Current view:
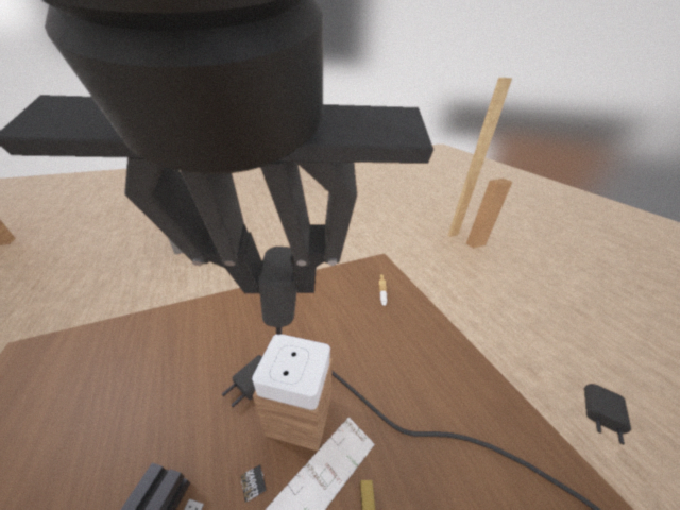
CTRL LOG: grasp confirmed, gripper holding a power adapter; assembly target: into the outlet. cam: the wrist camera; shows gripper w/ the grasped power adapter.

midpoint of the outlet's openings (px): (290, 363)
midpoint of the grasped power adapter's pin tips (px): (280, 322)
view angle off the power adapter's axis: 37 degrees
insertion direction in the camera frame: [-0.03, 0.81, 0.58]
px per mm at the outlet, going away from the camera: 1.0
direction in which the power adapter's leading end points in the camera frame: [-0.13, 0.77, 0.62]
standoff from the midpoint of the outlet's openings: 61 mm
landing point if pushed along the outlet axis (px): (287, 368)
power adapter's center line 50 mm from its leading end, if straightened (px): (273, 269)

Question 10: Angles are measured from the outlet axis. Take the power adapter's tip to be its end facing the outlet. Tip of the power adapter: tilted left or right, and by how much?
Left by 4°

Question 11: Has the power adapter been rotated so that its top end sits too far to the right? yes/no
yes

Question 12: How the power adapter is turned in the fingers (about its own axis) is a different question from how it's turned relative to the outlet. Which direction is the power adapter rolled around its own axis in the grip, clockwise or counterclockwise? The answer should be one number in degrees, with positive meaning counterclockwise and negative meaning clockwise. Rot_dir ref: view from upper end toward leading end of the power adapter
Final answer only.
0

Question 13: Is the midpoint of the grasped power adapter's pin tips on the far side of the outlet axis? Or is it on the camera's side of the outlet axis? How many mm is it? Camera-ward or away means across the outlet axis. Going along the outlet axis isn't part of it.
camera's side, 4 mm

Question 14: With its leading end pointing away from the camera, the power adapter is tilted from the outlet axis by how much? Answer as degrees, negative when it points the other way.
5

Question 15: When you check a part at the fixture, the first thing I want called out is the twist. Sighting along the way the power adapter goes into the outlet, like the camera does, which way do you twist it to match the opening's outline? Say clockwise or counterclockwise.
clockwise

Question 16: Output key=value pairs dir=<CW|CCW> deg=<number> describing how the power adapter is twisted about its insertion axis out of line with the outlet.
dir=CCW deg=16
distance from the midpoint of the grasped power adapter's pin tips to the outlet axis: 5 mm
